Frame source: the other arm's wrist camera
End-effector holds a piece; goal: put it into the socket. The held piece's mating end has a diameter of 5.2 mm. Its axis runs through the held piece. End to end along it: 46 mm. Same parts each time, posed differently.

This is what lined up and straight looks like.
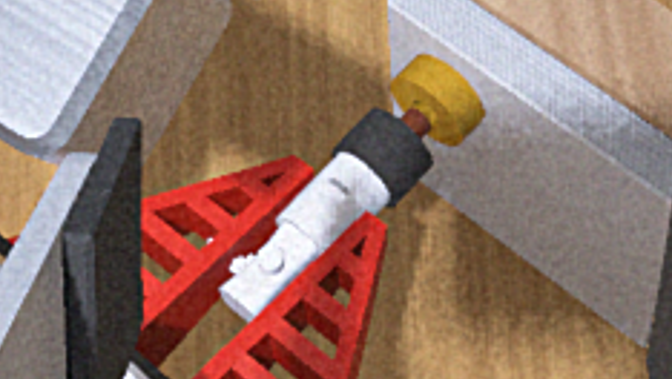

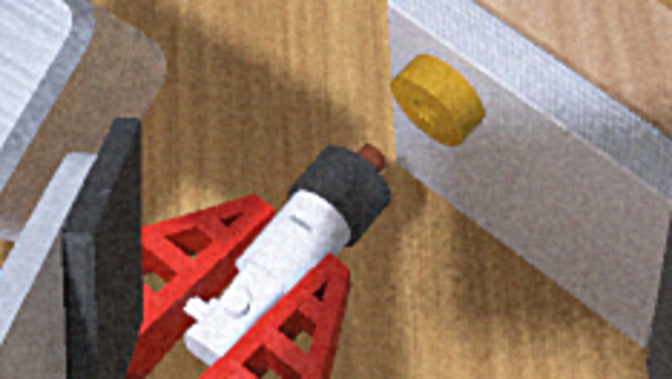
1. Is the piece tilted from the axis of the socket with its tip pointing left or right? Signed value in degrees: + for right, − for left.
-3
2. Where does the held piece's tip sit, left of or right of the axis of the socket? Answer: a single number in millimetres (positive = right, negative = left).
-1
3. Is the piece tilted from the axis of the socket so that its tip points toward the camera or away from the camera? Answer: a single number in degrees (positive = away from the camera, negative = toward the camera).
7
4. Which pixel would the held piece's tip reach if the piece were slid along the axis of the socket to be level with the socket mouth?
(420, 107)
